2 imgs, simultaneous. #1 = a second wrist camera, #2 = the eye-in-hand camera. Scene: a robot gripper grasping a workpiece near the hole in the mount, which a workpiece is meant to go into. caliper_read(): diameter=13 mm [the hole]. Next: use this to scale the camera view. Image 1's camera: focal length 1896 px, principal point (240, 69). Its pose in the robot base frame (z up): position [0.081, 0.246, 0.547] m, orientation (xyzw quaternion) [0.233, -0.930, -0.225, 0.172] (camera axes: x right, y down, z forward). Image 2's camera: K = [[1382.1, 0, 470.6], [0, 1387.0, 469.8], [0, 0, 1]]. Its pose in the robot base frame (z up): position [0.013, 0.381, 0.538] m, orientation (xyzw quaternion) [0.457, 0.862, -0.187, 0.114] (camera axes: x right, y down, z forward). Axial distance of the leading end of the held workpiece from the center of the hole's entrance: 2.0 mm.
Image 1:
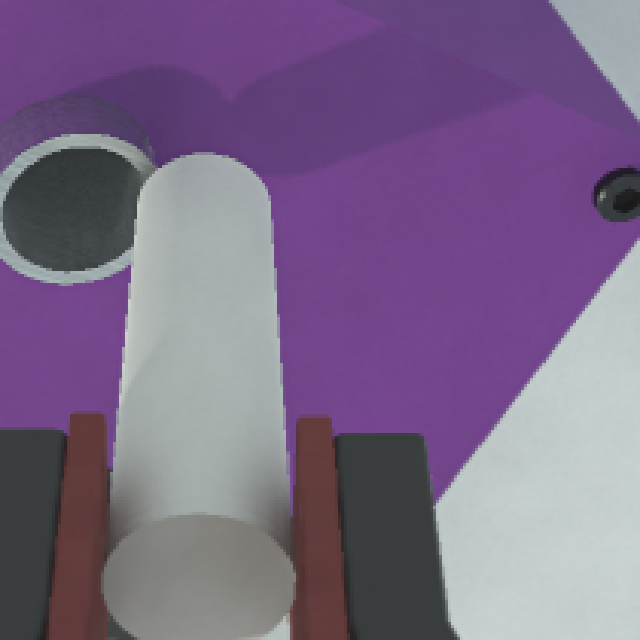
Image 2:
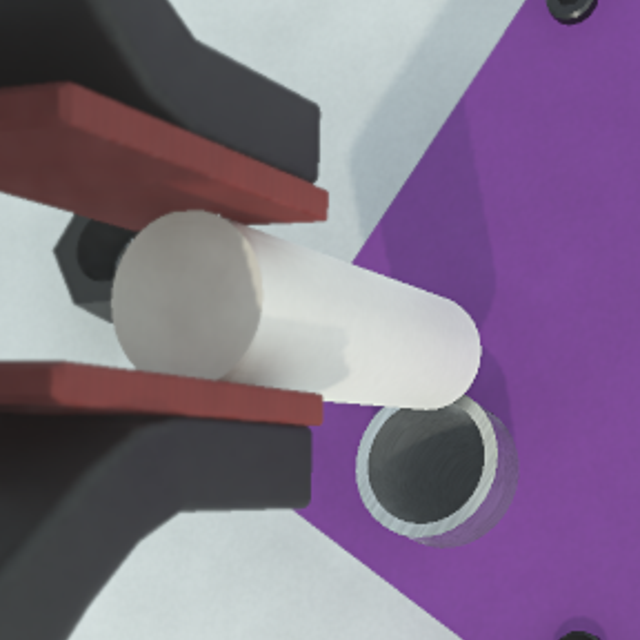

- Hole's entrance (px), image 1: (77, 210)
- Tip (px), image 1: (204, 209)
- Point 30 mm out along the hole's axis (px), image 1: (136, 442)
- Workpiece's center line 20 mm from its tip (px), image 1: (202, 358)
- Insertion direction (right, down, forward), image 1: [-0.22, -0.50, 0.84]
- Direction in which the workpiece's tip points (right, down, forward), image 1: [-0.01, -0.51, 0.86]
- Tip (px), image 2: (428, 352)
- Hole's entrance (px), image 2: (425, 460)
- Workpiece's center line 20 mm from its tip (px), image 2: (336, 332)
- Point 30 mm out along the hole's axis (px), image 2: (279, 378)
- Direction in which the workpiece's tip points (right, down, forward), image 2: [0.38, 0.01, 0.93]
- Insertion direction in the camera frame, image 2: [0.37, 0.22, 0.90]
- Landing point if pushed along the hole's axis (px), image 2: (435, 358)
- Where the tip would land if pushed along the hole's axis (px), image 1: (199, 196)

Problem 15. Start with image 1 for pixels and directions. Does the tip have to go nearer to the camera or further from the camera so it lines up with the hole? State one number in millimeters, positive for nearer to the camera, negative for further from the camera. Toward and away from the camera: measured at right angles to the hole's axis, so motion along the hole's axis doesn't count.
2.4

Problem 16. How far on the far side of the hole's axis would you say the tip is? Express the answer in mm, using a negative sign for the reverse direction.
2.4

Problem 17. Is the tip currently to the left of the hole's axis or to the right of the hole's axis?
Right

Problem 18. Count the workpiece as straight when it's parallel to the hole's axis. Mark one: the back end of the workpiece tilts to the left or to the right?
left

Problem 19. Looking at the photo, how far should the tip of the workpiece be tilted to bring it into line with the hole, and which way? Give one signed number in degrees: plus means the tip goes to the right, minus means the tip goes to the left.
-12°
